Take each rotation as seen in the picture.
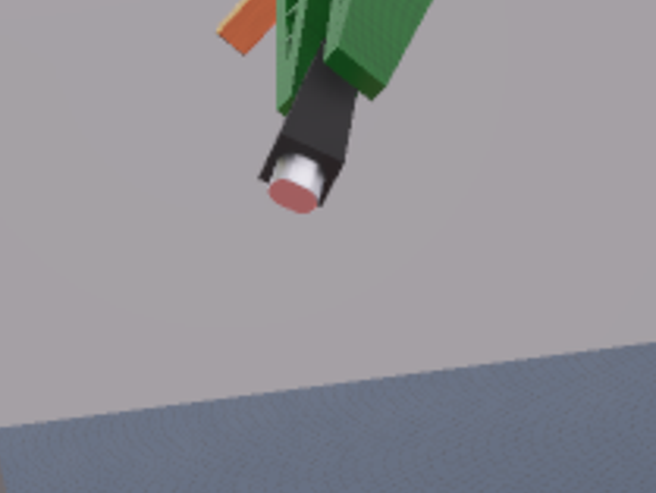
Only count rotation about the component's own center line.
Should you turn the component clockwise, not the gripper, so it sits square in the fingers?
Yes

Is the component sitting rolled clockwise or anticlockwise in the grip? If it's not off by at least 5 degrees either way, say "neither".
Anticlockwise
